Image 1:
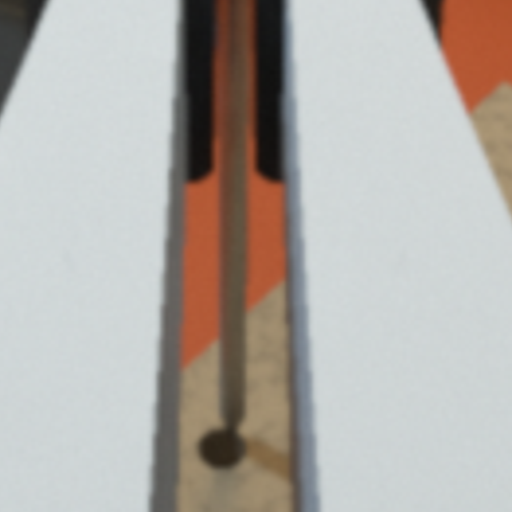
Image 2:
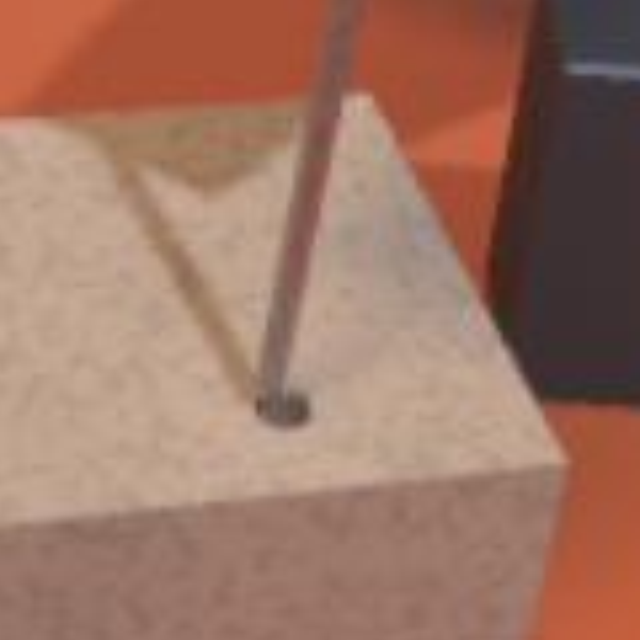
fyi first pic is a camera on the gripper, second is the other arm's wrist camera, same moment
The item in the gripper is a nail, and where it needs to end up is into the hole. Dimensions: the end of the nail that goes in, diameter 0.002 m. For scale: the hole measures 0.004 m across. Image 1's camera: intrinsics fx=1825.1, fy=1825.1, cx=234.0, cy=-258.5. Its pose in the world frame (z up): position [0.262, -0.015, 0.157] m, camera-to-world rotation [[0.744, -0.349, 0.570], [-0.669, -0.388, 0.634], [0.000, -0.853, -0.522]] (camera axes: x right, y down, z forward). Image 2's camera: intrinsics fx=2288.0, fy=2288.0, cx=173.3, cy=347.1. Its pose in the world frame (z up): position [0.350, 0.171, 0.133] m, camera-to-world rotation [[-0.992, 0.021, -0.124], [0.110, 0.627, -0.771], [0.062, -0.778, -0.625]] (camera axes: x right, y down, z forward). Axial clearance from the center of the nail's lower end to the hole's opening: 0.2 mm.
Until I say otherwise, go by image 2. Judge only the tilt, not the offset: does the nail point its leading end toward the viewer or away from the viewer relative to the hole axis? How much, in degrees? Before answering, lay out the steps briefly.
Leading end at (264, 410)
20 mm back along its center line: (317, 147)
If it were straight, that would be at (292, 164)
The difference has a component of 22.8 px away from the viewer
At about 8.91 px/mm, that's 22.8 / 8.91 = 2.6 mm
Its back end leans asin(2.6 / 20) = 7° that way, so its leading end points toward the viewer
Answer: 7° toward
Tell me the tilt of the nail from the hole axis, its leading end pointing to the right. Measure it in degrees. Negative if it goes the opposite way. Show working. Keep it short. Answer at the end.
Leading end at (264, 410)
20 mm back along its center line: (317, 147)
If it were straight, that would be at (292, 164)
The difference has a component of 22.2 px to the right
At about 16.07 px/mm, that's 22.2 / 16.07 = 1.4 mm
Its back end leans asin(1.4 / 20) = 4° that way, so its leading end points to the left
Answer: -4
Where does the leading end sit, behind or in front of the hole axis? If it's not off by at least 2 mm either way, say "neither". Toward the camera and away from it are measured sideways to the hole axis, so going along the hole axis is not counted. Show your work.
Image 2: leading end at (264, 410), hole at (283, 409)
Image 1: leading end at (232, 435), hole at (222, 448)
Let g be the gap along the axis, d the offset away from image 2's camera, and s the offset to the right in image 2
s ≈ -1.2 mm
In image 2 it looks -0.2 mm out along the axis: 0.77 g + 0.64 d = -0.2
In image 1 it looks 1.0 mm out along the axis: 0.61 g - 0.7 d - 0.38 s = 1.0
Solving: g = 0.2 mm, d = -0.6 mm
Answer: neither
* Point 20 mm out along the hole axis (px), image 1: (221, 271)
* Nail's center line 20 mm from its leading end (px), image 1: (233, 291)
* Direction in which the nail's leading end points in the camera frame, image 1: [0.00, 0.77, 0.64]
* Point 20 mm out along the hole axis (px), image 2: (313, 164)
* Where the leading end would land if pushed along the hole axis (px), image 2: (264, 412)
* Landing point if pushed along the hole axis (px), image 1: (232, 436)
